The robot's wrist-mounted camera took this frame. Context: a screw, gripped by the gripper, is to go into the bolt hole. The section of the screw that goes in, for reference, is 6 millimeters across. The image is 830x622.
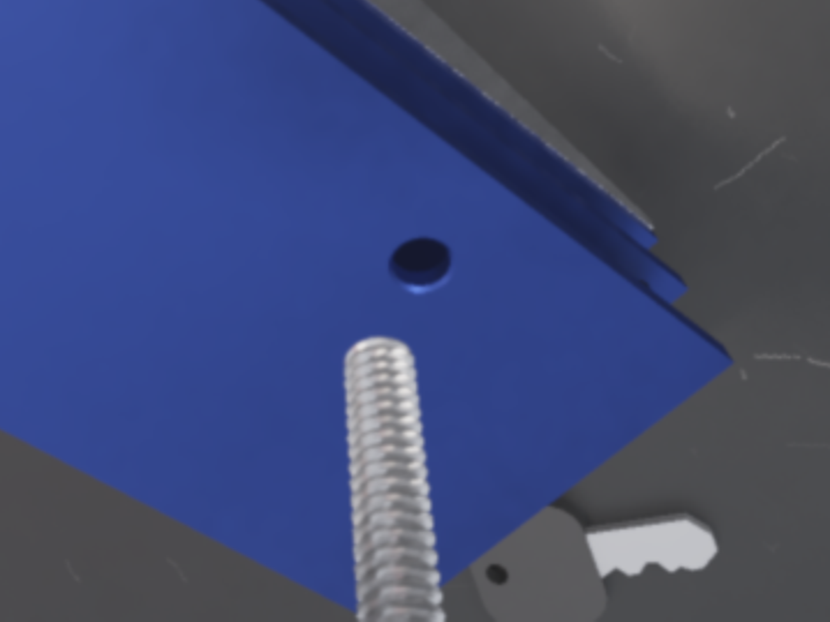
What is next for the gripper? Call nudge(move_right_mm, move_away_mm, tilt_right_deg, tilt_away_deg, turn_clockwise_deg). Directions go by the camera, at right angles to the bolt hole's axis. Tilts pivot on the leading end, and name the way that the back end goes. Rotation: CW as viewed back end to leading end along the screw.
nudge(5.4, 8.2, 0, -11, 0)
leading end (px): (378, 356)
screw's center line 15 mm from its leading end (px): (393, 535)
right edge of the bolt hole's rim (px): (451, 261)
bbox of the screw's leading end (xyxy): [345, 336, 411, 376]
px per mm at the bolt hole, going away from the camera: 7.0
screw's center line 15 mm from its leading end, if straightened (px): (390, 510)
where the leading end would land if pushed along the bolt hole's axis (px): (367, 212)
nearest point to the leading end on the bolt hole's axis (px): (447, 417)
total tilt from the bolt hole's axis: 11 deg
